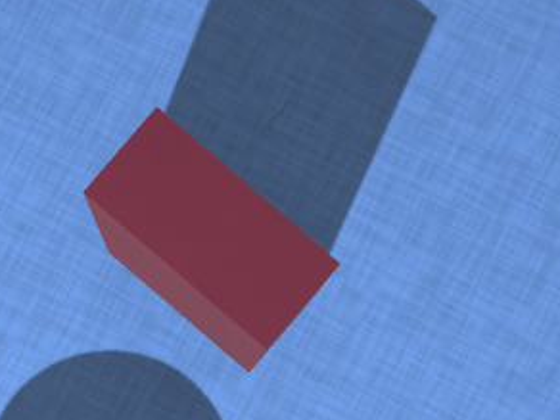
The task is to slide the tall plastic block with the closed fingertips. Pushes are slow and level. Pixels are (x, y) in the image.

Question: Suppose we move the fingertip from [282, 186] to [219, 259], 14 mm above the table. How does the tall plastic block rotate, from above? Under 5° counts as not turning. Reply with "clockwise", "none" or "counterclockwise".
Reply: none
